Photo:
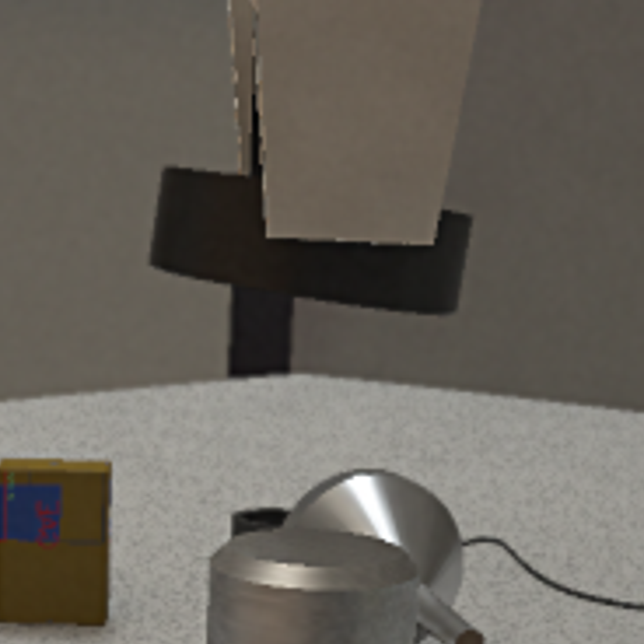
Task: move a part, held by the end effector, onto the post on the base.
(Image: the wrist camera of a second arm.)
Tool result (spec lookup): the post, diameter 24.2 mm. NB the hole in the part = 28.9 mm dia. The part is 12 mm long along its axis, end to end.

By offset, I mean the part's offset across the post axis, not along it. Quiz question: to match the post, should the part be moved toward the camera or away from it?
Toward it
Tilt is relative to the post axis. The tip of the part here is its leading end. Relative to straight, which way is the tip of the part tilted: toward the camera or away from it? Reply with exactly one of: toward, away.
away
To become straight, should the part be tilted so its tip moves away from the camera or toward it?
It should be tilted so its tip moves toward the camera.
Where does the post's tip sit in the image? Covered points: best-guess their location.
(315, 546)
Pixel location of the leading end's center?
(302, 288)
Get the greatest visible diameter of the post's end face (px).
176 px
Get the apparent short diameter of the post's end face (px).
37 px
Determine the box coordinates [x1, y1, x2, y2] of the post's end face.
[227, 528, 403, 567]
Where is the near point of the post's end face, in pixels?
(315, 566)
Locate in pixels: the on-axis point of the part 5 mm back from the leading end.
(309, 246)
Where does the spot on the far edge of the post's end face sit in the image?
(315, 529)
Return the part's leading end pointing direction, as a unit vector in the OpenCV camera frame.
[-0.16, 0.96, 0.23]
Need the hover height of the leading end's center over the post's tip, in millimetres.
28.9 mm
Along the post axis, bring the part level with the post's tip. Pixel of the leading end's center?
(290, 531)
